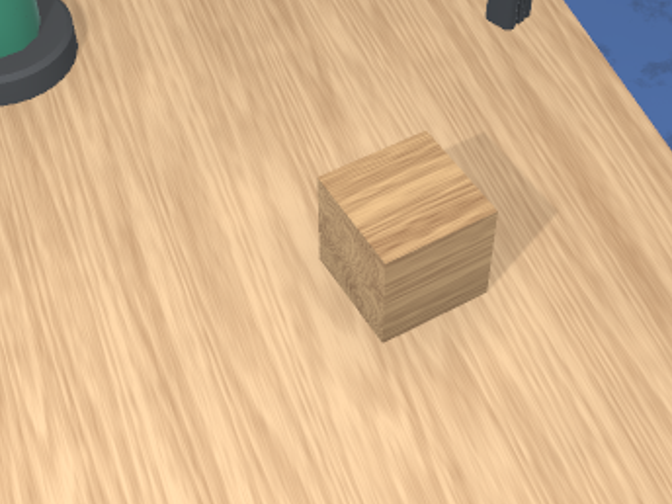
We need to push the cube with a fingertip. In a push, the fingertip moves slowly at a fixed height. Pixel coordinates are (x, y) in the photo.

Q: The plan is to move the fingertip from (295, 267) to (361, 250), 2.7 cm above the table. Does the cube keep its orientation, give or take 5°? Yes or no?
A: Yes
